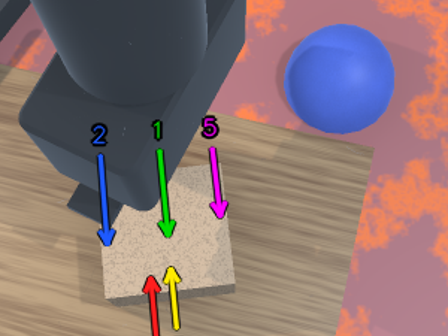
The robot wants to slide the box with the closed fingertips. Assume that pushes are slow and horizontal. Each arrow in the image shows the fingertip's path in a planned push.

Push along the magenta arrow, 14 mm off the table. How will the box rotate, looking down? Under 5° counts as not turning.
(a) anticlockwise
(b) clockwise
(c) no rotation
b
